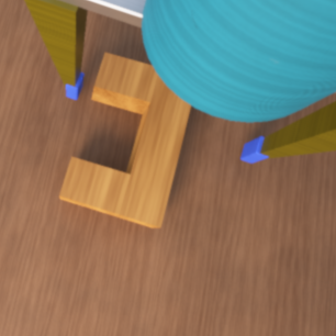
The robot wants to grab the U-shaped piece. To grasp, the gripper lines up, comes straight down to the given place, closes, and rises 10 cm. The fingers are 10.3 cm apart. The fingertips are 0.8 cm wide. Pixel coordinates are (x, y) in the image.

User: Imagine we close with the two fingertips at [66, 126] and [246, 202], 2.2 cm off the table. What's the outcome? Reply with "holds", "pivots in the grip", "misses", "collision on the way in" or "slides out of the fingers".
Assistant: misses
